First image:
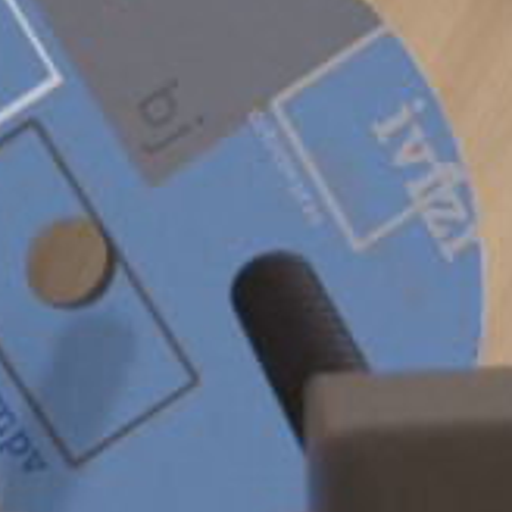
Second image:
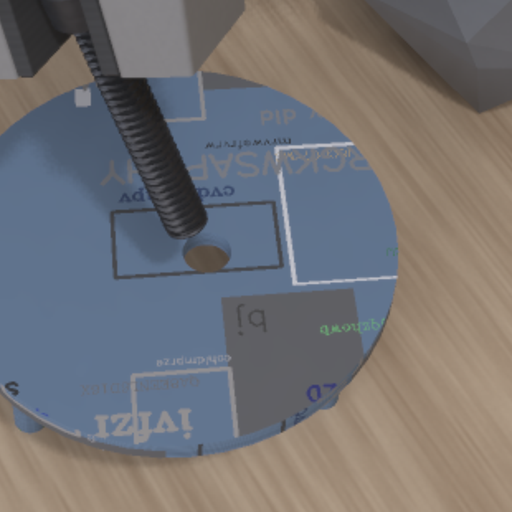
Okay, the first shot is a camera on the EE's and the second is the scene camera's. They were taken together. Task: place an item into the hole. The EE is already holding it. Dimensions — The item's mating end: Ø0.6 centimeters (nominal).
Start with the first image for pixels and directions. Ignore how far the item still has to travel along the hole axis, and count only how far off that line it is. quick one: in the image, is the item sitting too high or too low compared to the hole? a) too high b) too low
a
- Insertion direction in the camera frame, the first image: [-0.24, -0.20, 0.95]
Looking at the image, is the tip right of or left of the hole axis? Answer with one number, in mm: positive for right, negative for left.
9
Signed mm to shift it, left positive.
9 mm
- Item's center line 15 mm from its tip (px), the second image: (149, 142)
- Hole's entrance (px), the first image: (70, 263)
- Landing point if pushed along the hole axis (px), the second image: (186, 303)
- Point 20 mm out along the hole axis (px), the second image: (209, 167)
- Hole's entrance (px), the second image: (206, 252)
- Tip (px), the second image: (187, 224)
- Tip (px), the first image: (271, 286)
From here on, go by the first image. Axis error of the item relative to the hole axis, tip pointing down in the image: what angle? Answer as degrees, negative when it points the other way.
-22
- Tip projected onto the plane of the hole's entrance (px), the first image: (187, 241)
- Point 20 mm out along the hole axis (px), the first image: (142, 316)
